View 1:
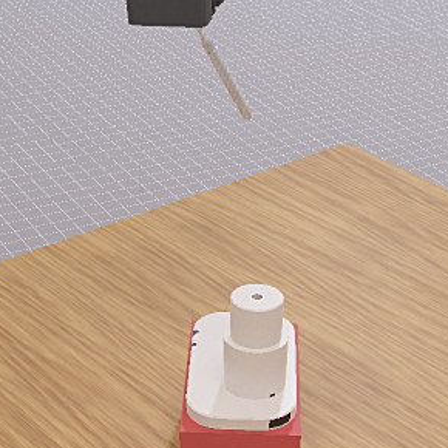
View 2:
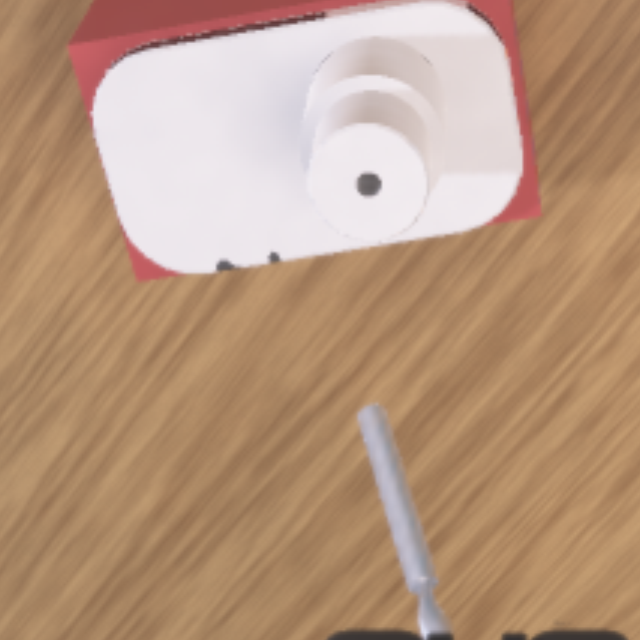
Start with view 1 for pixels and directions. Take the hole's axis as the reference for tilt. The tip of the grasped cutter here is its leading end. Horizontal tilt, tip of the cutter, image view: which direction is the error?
Right

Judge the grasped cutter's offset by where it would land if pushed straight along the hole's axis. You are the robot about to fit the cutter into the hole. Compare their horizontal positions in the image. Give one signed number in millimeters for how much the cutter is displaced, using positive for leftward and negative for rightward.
+3.7 mm

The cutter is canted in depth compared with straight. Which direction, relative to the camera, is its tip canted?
Away from the camera

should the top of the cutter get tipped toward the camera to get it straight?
no

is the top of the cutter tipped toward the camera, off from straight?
yes

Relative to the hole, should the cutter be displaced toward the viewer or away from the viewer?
Away from the viewer
